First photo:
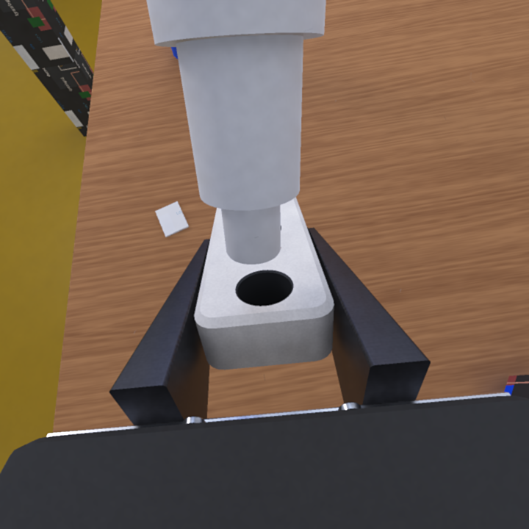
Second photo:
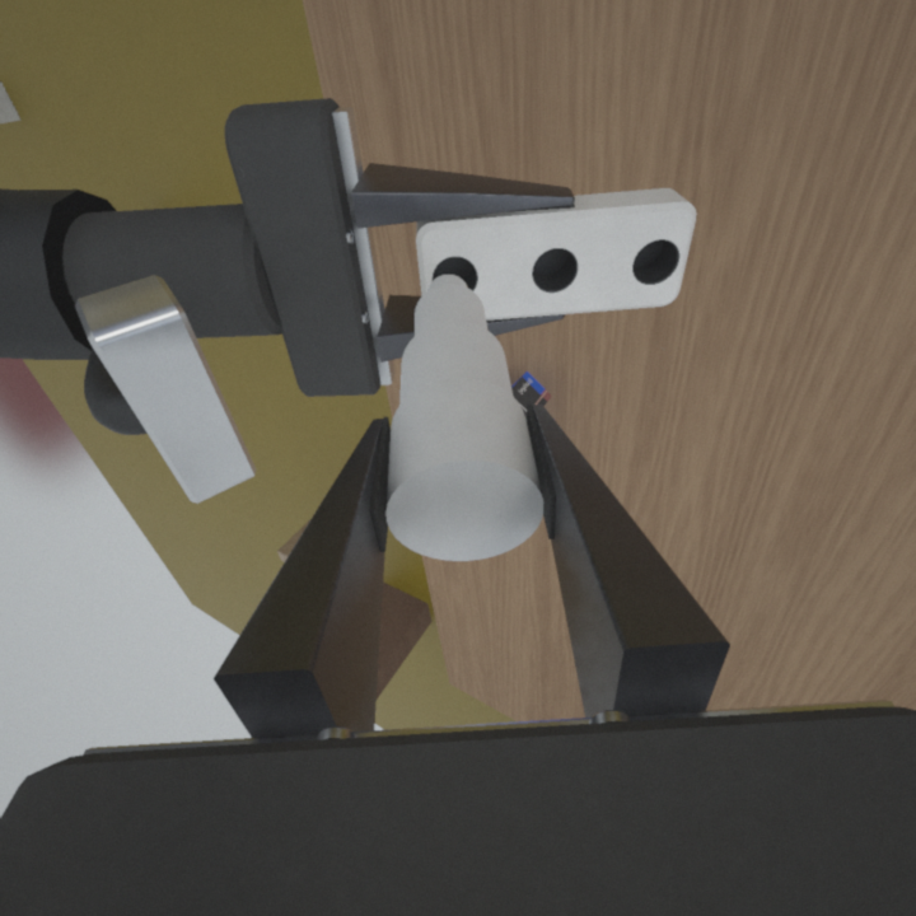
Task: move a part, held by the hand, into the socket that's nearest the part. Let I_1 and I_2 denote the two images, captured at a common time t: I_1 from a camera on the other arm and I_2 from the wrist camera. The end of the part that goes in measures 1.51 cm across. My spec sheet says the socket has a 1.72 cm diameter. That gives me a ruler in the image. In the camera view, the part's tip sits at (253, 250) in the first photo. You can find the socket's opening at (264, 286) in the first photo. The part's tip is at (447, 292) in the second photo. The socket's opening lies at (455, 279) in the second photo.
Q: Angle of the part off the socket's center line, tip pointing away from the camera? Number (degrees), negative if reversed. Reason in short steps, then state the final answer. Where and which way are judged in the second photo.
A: Tip at (447, 292)
50 mm back along its center line: (454, 371)
If it were straight, that would be at (453, 363)
The difference has a component of 8.2 px away from the camera
At about 2.82 px/mm, that's 8.2 / 2.82 = 2.9 mm
Its rear end leans asin(2.9 / 50) = 3° that way, so its tip points towards the camera
Final answer: -3
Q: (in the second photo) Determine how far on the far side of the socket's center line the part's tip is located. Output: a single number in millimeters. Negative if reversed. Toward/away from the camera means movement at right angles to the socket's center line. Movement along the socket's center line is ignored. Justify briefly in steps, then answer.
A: The second photo: tip at (447, 292), socket at (455, 279)
The first photo: tip at (253, 250), socket at (264, 286)
Let g be the gap along the axis, d the offset away from the second photo's camera, and s the offset to the right in the second photo
s ≈ -3.3 mm
In the second photo it looks 4.5 mm out along the axis: 0.39 g + 0.92 d + 0.02 s = 4.5
In the first photo it looks 10.3 mm out along the axis: 0.79 g + 0.61 s = 10.3
Solving: g = 15.6 mm, d = -1.6 mm
Final answer: -1.6
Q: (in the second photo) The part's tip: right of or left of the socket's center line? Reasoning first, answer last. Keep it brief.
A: Tip at (447, 292), socket at (455, 279)
Gap along the axis ≈ 15.6 mm
Pushed straight in, it lands at (446, 275)
Its miss has a component of 8.3 px left
Scale that way ≈ 2.52 px/mm
Offset = 8.3 / 2.52 = 3.3 mm
Final answer: Left
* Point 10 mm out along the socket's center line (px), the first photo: (260, 260)
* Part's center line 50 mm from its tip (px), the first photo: (238, 24)
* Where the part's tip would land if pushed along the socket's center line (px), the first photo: (259, 293)
